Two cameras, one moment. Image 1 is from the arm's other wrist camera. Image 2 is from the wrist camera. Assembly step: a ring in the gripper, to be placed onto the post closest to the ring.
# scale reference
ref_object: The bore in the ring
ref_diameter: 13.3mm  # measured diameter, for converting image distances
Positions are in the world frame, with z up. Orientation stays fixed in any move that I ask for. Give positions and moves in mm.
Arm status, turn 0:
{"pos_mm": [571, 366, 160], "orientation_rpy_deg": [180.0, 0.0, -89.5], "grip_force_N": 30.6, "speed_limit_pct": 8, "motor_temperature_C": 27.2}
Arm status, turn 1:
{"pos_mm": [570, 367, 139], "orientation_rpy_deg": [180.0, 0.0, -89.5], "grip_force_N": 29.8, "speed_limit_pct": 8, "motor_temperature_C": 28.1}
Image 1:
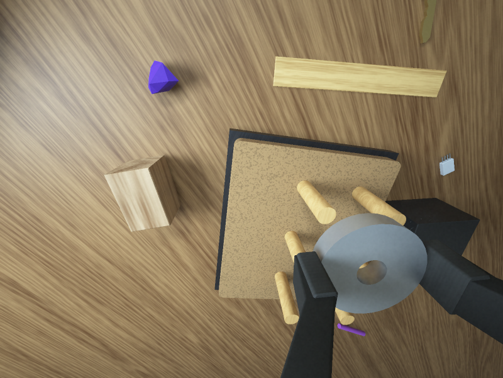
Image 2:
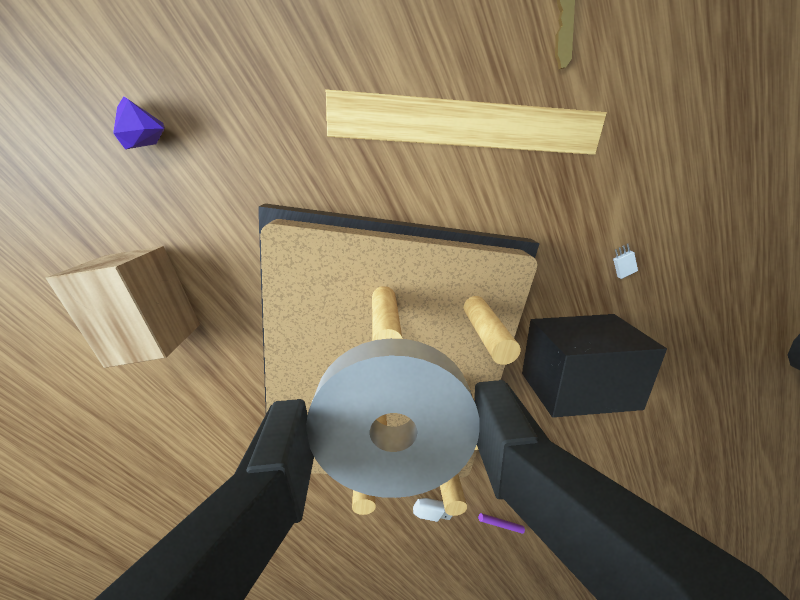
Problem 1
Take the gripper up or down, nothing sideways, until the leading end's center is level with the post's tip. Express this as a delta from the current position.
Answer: [0, 0, -40]
